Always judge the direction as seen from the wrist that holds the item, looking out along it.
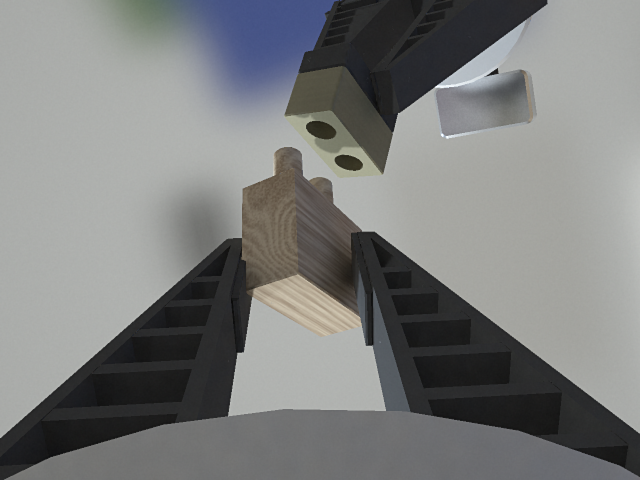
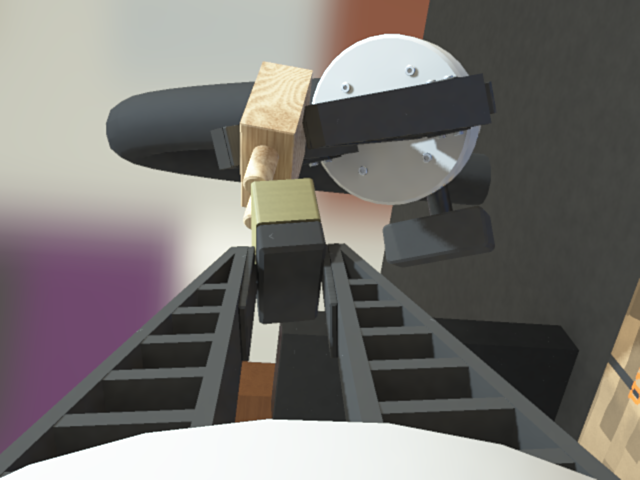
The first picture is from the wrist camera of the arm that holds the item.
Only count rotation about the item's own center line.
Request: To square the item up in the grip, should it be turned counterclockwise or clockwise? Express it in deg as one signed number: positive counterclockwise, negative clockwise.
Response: -30
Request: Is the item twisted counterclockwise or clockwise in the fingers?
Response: Counterclockwise
